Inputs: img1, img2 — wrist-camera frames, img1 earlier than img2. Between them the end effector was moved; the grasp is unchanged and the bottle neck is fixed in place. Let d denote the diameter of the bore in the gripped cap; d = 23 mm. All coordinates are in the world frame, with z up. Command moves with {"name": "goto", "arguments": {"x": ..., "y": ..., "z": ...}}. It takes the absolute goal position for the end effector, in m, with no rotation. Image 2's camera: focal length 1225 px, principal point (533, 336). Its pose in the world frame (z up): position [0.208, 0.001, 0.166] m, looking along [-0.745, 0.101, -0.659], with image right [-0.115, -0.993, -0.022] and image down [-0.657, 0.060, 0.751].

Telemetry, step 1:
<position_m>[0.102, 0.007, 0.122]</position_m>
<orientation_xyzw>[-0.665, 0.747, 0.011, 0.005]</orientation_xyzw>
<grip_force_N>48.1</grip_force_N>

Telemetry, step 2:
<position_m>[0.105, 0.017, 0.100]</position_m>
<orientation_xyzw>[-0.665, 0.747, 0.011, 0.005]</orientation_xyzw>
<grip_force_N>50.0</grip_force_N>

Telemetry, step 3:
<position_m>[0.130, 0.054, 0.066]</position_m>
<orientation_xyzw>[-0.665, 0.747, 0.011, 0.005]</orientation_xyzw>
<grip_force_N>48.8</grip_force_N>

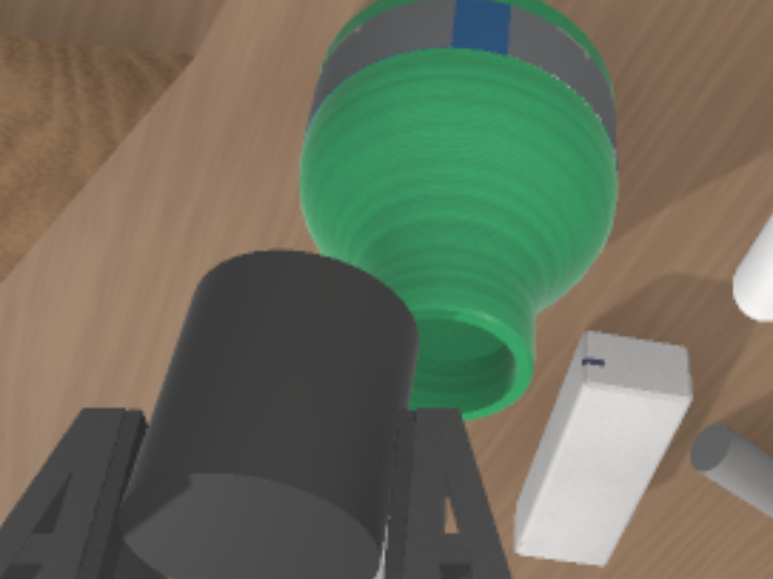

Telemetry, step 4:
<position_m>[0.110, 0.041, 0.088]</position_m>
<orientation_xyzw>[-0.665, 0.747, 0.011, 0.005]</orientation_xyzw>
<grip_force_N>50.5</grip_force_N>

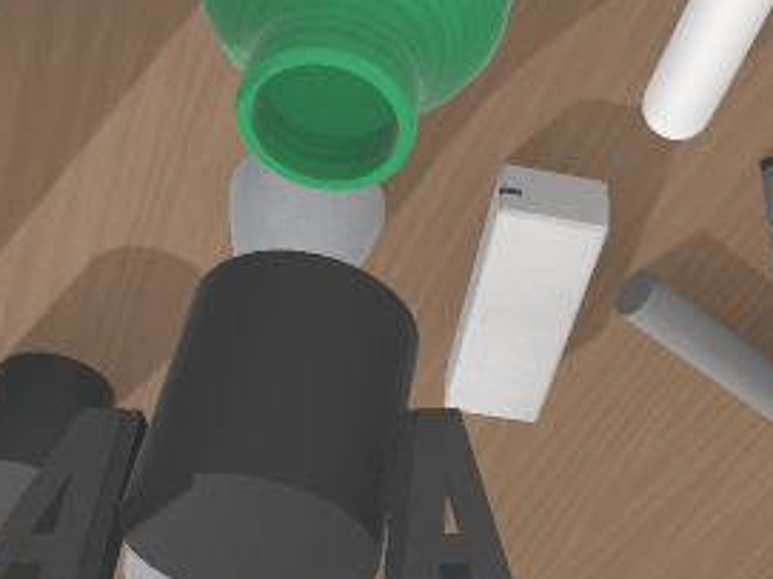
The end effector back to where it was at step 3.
{"name": "goto", "arguments": {"x": 0.130, "y": 0.054, "z": 0.066}}
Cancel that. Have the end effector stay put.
{"name": "goto", "arguments": {"x": 0.110, "y": 0.041, "z": 0.088}}
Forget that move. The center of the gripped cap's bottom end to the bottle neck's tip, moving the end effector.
{"name": "goto", "arguments": {"x": 0.119, "y": 0.040, "z": 0.063}}
